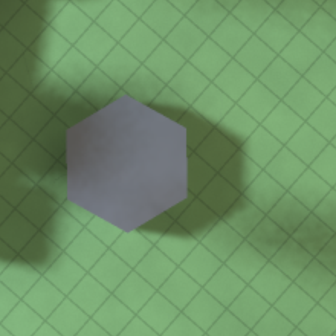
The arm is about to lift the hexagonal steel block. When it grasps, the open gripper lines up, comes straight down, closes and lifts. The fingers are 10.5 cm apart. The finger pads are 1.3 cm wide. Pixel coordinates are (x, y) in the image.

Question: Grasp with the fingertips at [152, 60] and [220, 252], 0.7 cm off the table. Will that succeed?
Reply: No.
